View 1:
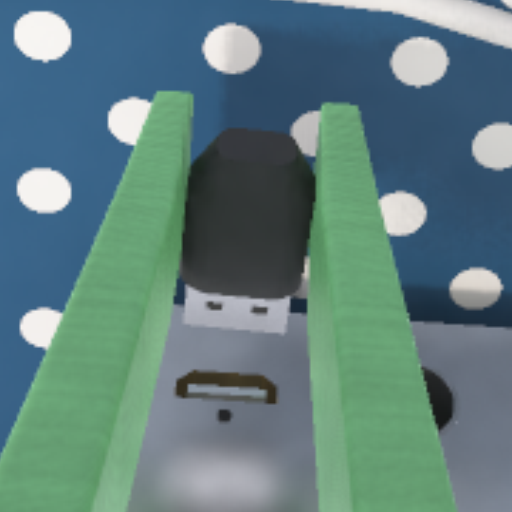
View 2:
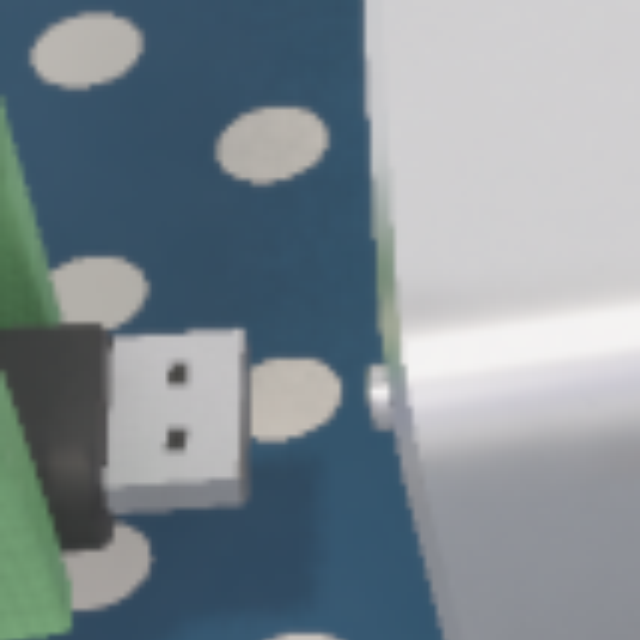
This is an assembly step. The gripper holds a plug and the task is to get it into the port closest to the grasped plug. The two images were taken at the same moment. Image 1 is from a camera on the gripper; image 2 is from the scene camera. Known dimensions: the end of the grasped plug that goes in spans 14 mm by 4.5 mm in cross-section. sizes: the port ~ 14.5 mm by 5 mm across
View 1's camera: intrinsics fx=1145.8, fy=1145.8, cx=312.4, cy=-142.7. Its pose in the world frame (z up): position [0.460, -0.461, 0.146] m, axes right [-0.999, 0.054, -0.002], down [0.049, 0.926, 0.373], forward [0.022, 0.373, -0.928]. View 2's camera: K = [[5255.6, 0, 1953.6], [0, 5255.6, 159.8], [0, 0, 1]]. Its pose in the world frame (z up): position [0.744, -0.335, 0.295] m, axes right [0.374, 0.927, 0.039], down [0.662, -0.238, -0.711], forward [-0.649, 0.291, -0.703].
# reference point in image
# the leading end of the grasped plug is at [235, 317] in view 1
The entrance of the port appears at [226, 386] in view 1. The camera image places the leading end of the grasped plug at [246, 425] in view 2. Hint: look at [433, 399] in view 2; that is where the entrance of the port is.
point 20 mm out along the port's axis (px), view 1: [235, 275]
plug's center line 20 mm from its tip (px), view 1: [249, 208]
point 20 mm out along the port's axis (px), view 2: [133, 443]
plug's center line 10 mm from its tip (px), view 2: [93, 435]
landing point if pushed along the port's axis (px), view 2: [433, 397]
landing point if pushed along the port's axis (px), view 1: [229, 385]

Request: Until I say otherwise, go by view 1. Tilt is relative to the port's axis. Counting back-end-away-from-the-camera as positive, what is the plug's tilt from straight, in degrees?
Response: -4.6 degrees

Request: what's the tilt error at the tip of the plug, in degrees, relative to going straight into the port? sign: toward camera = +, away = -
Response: -4.6°

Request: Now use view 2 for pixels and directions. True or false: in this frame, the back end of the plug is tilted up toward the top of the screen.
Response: True

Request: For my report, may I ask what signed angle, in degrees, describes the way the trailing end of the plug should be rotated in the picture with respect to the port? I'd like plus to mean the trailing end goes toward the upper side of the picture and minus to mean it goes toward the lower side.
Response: -4.7°
